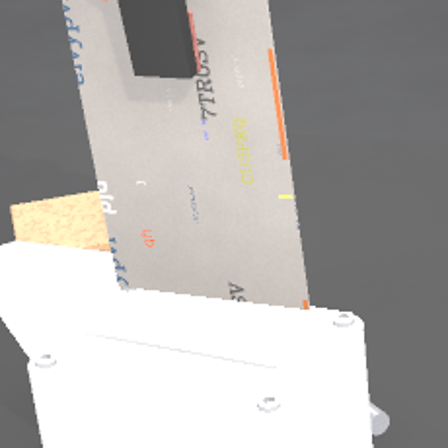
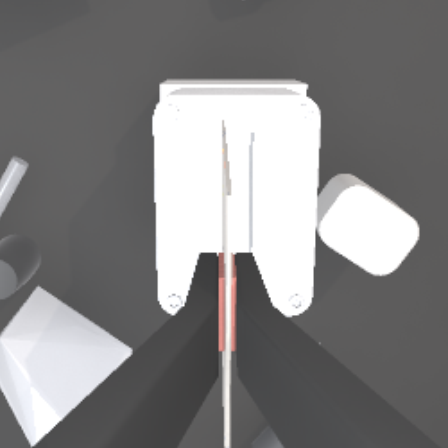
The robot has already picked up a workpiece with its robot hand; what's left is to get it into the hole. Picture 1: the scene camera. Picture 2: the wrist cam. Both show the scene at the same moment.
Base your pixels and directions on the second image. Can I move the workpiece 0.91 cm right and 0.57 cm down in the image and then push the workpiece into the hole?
No. Tilt the workpiece's rear end 2° up in the image, pivoting on its tip. Then make that move, and slide it straight in.
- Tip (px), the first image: (211, 297)
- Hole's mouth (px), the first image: (178, 350)
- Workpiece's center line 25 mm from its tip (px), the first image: (196, 206)
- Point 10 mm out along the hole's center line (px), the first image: (173, 315)
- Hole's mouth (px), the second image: (250, 217)
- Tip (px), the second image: (222, 208)
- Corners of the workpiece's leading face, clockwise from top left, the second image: (221, 123), (224, 123), (223, 286), (220, 286)
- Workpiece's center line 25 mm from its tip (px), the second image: (223, 234)
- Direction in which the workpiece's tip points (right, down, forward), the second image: [0.00, -0.31, 0.95]
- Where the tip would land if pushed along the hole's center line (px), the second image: (222, 200)
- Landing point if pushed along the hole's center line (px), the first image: (216, 336)
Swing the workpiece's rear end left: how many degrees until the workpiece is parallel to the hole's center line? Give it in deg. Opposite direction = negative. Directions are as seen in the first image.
-2
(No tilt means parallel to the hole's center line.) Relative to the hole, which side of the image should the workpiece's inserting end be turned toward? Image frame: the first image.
Left
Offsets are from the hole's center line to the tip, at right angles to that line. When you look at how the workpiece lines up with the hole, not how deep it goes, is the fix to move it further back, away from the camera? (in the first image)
No
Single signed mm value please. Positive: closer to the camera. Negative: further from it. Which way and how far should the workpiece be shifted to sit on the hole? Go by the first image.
4.6
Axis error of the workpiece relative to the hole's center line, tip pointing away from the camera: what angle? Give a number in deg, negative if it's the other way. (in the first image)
-1
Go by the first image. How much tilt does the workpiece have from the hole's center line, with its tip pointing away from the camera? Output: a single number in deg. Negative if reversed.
-1
